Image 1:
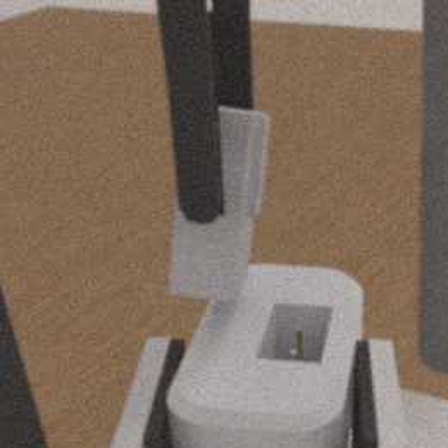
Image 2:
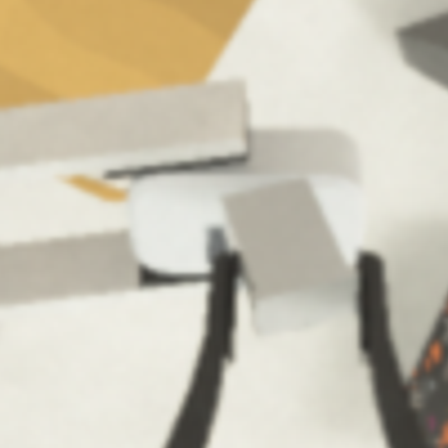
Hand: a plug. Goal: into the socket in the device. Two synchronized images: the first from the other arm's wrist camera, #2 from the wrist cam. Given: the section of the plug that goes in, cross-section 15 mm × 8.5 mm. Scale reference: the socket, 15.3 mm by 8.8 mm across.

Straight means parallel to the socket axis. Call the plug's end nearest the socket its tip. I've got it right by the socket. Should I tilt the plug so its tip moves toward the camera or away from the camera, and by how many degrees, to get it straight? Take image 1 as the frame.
Tip away from the camera, 16°

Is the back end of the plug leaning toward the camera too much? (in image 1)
No

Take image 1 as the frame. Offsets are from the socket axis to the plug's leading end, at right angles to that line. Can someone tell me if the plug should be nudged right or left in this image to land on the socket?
It should be nudged right.

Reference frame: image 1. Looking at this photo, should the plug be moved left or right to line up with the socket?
It should be moved right.

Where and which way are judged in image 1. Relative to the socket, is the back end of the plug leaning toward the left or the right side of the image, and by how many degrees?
Toward the right side, 8 degrees

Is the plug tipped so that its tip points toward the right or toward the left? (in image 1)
Its tip points toward the left.

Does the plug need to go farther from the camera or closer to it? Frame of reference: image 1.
Closer to the camera, by 6.3 mm.

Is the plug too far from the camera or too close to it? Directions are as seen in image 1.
Too far from the camera, by 6.3 mm.
